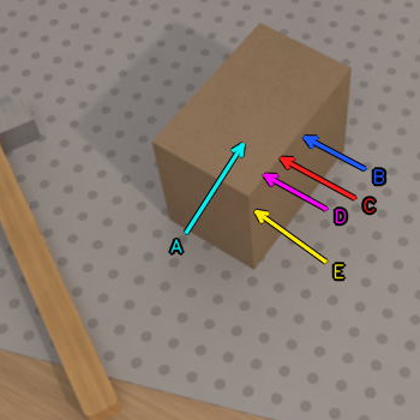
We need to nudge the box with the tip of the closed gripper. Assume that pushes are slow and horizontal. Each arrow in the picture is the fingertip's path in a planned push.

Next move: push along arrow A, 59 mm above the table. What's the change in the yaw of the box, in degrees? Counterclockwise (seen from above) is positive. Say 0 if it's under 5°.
0
